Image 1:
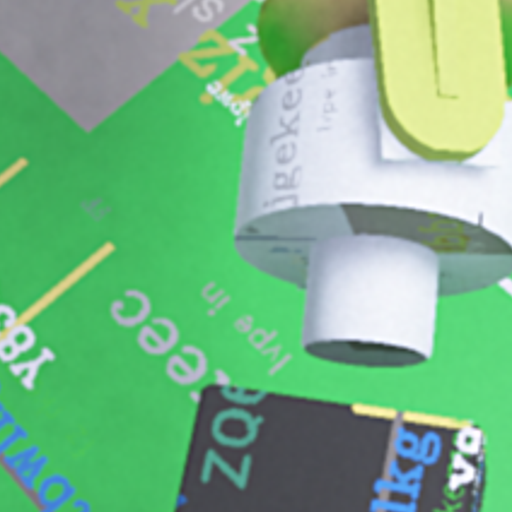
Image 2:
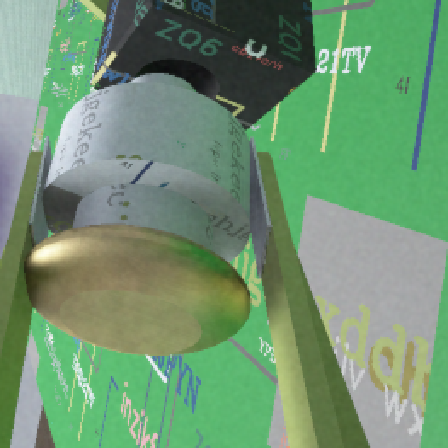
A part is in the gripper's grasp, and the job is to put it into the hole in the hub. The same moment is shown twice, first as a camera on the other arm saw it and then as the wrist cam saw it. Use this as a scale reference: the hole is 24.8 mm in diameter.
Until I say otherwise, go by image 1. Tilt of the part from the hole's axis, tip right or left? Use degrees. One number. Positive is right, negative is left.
6
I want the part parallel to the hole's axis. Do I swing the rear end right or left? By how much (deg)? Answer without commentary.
Right, 6°
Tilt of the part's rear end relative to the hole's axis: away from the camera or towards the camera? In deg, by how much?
Towards, 2°
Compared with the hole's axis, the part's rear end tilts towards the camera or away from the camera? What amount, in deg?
Towards, 2°
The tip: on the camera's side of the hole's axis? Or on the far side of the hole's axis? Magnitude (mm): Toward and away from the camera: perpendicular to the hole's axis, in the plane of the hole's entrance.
Camera's side, 5.4 mm
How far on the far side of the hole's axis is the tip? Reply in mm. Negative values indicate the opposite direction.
-5.4
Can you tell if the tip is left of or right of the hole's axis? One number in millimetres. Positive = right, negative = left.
-6.9
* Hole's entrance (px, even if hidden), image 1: (391, 434)
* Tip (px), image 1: (365, 354)
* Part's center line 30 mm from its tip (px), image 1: (380, 183)
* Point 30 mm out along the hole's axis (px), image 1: (423, 268)
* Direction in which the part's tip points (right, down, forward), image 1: [-0.10, 0.99, -0.10]
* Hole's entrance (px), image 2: (176, 86)
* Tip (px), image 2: (161, 100)
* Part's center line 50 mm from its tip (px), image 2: (137, 271)
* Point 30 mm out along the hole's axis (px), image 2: (166, 176)
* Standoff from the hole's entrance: 11.5 mm
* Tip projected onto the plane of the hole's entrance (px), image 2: (165, 68)
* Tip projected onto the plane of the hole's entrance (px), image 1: (351, 420)
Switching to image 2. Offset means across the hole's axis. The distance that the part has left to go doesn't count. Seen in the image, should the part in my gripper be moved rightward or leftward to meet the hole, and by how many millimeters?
Rightward, 3.7 mm
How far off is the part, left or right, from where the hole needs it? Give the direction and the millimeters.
3.7 mm left
